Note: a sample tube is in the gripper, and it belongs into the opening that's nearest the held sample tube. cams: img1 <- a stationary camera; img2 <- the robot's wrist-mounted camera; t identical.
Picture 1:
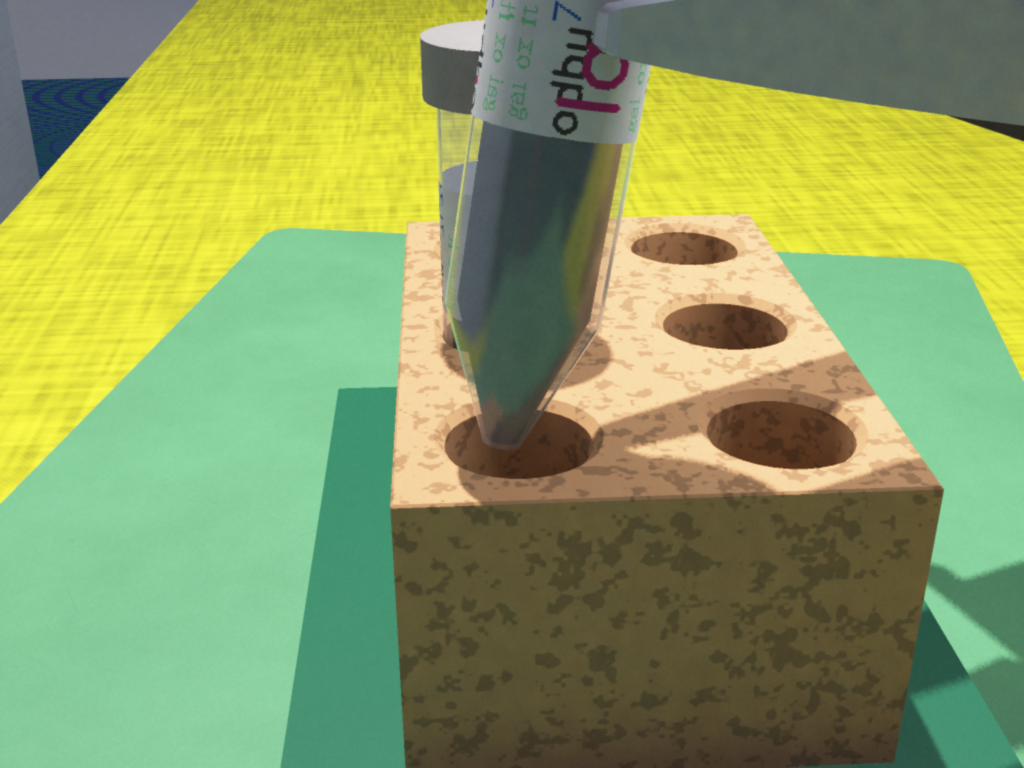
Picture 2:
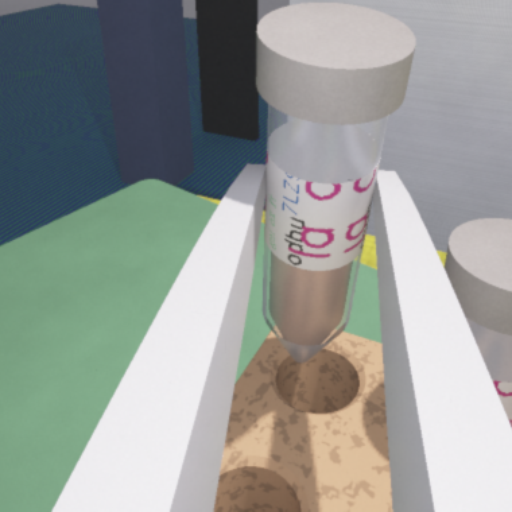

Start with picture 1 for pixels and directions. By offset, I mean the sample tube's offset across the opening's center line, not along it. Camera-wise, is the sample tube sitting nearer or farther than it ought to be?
nearer
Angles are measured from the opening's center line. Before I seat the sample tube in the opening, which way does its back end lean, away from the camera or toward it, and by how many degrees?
Away from the camera, by 7 degrees.
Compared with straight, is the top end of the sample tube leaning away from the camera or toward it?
Away
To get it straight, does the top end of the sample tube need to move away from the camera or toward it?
Toward
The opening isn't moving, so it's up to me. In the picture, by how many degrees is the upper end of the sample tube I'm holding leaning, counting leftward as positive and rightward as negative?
-9°
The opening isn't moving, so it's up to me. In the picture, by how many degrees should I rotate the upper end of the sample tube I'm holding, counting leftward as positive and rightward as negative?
9°
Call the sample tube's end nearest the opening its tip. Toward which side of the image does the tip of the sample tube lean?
Left
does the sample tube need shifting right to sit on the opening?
yes
